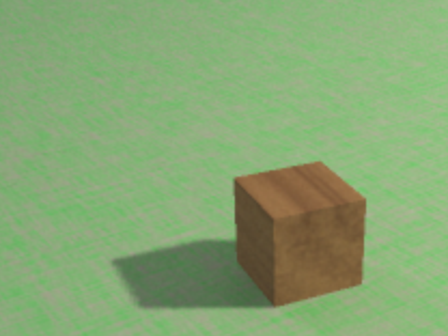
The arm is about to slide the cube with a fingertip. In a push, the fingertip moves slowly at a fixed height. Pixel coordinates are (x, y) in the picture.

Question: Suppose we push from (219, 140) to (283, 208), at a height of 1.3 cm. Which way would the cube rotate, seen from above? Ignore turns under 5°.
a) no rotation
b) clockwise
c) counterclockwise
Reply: a
